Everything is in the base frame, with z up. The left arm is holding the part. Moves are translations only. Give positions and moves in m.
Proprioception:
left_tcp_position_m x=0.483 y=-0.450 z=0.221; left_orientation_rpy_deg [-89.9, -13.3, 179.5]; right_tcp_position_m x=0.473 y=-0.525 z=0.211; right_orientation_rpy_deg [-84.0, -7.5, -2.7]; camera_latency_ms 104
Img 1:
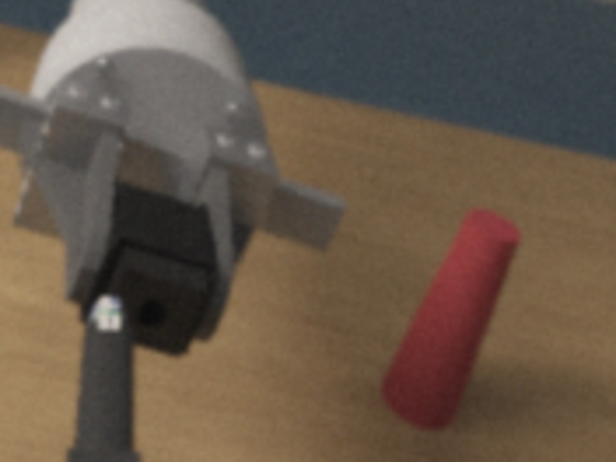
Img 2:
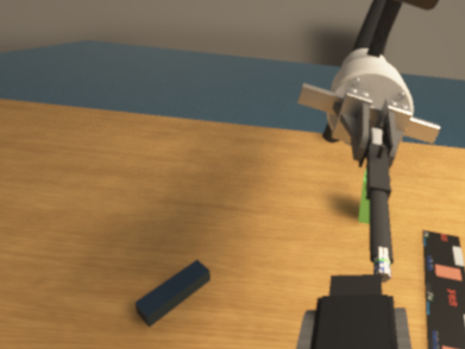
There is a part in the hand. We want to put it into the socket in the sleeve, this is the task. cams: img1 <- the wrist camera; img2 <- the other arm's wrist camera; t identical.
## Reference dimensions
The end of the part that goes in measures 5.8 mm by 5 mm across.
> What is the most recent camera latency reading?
104 ms
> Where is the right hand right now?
x=0.473 y=-0.525 z=0.211
